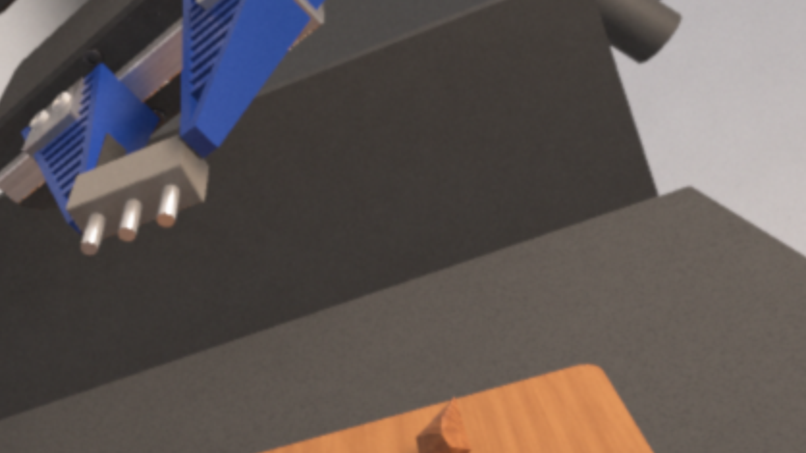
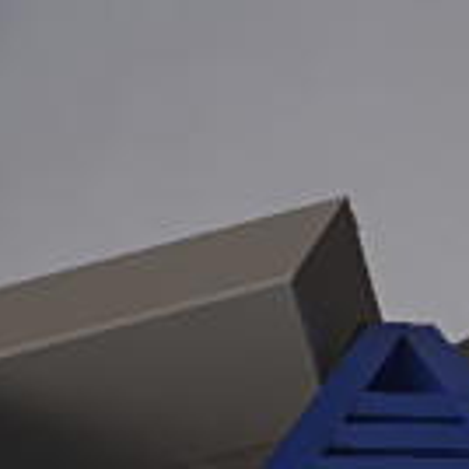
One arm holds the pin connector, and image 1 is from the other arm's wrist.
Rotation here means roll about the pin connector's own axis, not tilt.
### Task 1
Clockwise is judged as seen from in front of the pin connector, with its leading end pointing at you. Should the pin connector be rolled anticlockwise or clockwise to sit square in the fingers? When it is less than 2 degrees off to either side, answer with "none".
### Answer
anticlockwise

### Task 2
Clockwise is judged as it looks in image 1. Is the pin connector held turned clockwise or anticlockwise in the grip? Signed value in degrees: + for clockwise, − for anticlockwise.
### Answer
16

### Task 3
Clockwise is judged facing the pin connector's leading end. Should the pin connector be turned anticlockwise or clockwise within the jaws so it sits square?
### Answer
anticlockwise
